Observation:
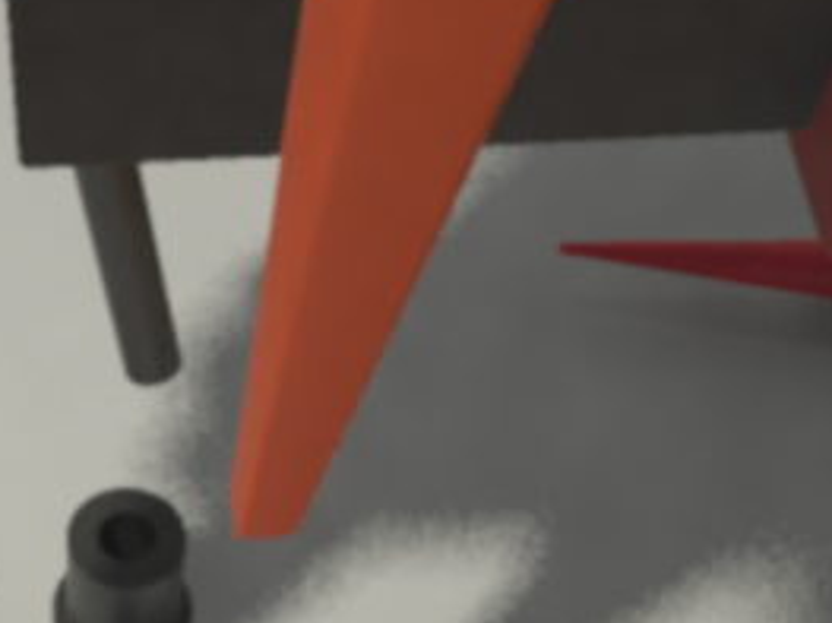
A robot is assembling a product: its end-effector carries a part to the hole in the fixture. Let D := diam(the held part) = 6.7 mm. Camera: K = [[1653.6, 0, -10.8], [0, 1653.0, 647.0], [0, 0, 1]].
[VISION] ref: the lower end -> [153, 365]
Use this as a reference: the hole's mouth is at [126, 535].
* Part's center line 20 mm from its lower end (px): [119, 222]
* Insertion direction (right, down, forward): [0.04, 0.47, 0.88]
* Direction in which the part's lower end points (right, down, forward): [0.25, 0.61, 0.75]
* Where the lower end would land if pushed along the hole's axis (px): [141, 518]
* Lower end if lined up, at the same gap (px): [136, 385]

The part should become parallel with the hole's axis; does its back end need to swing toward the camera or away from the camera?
Toward

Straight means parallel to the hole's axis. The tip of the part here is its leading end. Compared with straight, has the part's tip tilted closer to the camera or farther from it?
Closer to the camera.

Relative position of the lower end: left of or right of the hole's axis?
Right

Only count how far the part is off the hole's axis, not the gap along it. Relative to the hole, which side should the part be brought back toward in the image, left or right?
Left

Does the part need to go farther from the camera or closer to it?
Closer to the camera, by 3 mm.

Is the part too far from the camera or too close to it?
Too far from the camera, by 3 mm.
